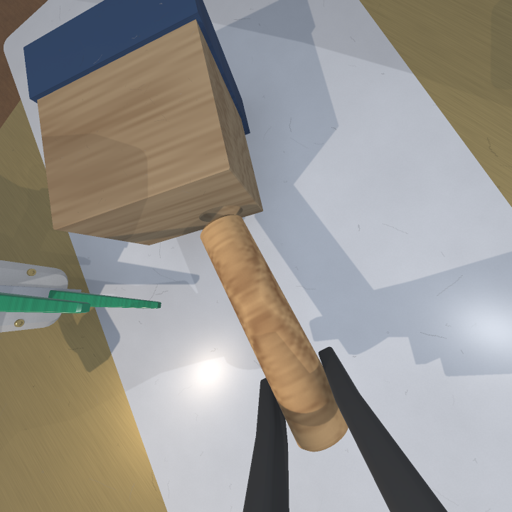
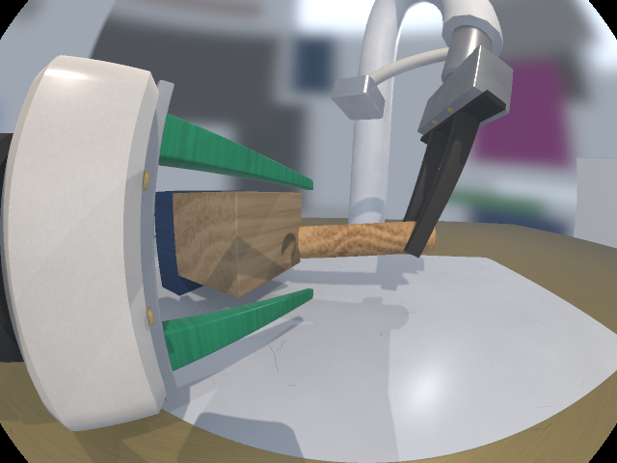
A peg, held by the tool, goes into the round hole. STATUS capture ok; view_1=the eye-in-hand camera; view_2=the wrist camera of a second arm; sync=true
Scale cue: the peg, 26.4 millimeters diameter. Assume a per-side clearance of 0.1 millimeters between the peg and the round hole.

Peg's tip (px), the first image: x=220, y=226
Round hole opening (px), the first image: x=221, y=214
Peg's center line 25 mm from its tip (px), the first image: x=239, y=263
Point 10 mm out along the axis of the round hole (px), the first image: x=224, y=230
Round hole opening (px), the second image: x=289, y=248
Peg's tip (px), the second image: x=298, y=242
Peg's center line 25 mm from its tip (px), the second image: x=329, y=241
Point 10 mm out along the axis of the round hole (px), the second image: x=299, y=249
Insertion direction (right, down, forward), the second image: [-0.92, -0.09, 0.39]
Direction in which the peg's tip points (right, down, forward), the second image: [-0.99, 0.05, 0.14]
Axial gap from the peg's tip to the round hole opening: 8.8 mm
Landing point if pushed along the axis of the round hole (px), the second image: x=289, y=241
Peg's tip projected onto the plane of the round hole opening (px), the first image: x=217, y=211

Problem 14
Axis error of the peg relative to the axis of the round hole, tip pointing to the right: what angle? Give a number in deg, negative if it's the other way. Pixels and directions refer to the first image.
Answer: -13.4

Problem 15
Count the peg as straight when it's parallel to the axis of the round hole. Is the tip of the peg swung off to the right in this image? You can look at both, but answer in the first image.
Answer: No.

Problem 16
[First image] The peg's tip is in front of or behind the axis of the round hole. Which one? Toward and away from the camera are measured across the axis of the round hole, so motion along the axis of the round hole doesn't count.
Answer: In front

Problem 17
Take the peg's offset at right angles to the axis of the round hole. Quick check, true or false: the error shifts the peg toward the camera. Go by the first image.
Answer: True

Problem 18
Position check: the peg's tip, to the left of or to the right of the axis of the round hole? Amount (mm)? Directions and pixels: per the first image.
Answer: Left, 1.8 mm

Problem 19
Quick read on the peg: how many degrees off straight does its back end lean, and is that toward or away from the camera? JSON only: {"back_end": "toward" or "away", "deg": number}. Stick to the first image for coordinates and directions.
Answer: {"back_end": "toward", "deg": 10.8}

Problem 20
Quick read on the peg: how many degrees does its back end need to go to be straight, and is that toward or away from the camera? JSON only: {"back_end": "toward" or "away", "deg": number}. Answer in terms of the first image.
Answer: {"back_end": "away", "deg": 10.8}
